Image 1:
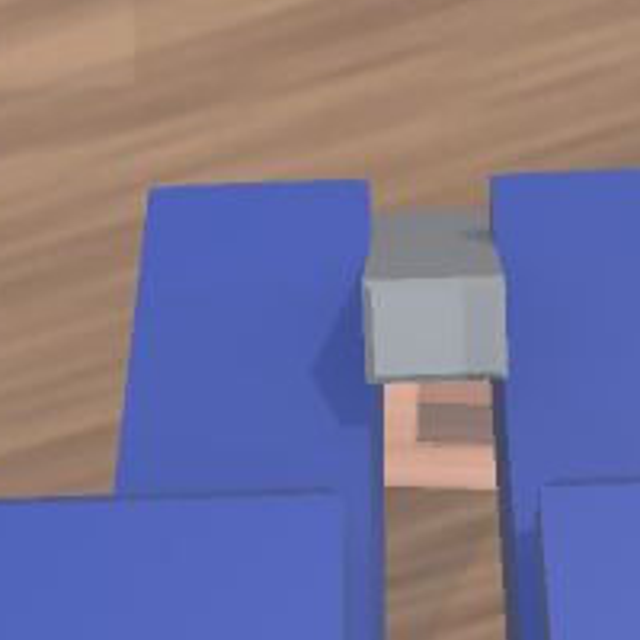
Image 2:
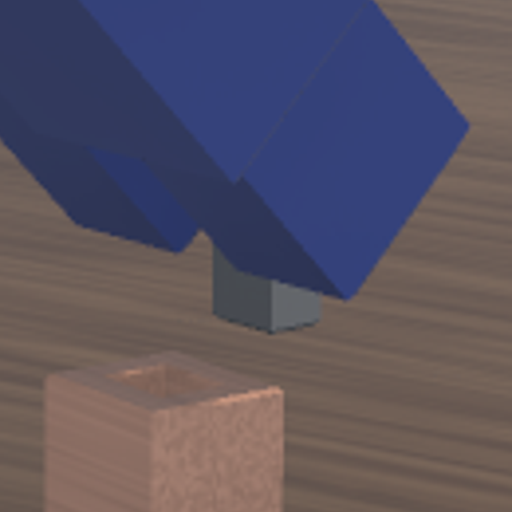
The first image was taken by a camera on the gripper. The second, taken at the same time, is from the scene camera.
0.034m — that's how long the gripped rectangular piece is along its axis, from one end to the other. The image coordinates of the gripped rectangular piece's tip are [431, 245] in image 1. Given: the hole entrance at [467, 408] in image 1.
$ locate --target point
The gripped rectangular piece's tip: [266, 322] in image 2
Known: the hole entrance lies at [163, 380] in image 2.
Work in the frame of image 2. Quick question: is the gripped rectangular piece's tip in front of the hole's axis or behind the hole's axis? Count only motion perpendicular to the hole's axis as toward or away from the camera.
behind
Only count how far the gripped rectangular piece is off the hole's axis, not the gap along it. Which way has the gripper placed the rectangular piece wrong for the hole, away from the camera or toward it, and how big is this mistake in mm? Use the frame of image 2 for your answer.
Away from the camera, 10.2 mm.
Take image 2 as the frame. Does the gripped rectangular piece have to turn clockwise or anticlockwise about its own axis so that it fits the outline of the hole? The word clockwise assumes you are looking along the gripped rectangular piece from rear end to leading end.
clockwise
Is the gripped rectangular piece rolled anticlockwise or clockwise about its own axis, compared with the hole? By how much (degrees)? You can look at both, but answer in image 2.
4° anticlockwise
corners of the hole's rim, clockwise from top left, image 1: [419, 369], [519, 373], [516, 446], [416, 442]
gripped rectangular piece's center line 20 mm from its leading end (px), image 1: [433, 287]
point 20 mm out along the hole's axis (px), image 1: [476, 482]
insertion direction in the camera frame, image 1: [0.01, -0.14, 0.99]
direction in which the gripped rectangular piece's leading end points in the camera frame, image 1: [0.01, -0.14, 0.99]
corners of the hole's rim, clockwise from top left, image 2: [107, 375], [165, 365], [220, 384], [162, 396]
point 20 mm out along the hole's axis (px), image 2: [165, 139]
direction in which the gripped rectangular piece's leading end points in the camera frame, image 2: [-0.02, 0.99, 0.15]
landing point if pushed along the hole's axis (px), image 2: [266, 348]
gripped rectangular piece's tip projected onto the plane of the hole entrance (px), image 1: [431, 241]
